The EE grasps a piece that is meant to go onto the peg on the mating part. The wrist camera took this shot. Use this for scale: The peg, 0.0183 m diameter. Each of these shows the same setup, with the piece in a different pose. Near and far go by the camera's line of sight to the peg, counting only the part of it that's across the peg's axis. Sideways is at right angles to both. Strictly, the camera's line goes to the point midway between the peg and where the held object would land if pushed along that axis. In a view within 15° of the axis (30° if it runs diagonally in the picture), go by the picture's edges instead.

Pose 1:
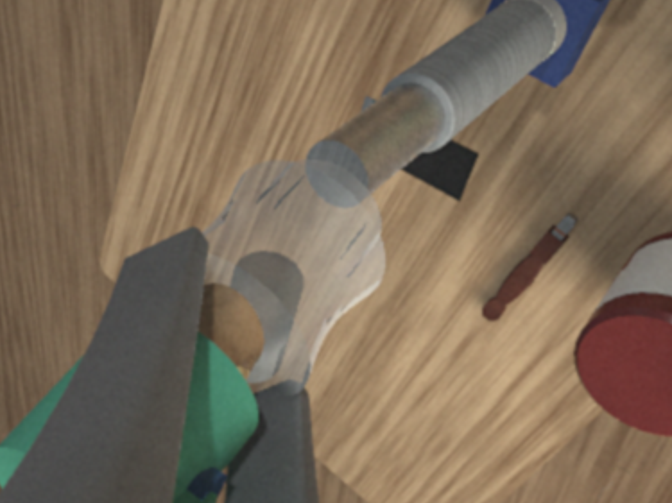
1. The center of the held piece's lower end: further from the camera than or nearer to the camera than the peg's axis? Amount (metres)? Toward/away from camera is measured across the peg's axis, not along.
0.006 m nearer
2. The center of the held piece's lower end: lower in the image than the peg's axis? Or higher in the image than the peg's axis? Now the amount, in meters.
0.005 m lower
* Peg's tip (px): [336, 174]

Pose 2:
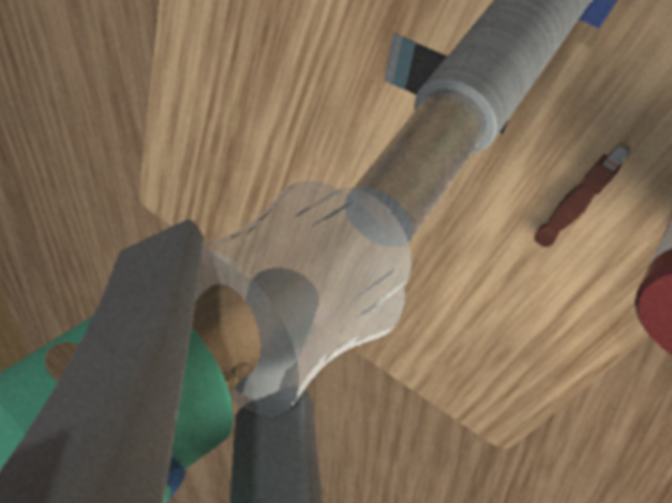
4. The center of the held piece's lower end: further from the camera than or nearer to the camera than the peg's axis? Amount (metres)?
0.003 m nearer
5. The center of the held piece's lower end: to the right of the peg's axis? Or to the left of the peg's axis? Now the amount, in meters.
0.001 m right
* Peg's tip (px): [378, 217]
